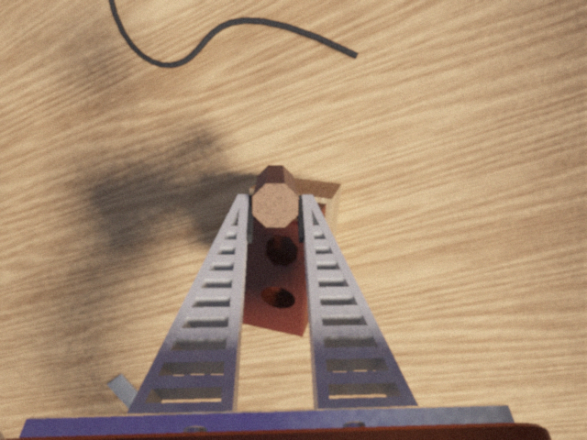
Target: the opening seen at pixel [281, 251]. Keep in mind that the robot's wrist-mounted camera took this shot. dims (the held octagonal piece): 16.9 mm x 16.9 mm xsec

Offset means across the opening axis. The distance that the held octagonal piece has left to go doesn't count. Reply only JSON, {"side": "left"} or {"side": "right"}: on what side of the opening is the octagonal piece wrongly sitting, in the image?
{"side": "right"}
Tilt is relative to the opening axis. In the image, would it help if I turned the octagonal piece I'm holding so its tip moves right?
Yes
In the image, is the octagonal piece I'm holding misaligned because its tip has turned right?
No
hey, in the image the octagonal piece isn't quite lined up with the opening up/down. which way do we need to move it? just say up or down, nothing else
down
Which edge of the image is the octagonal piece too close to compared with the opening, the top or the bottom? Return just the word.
top
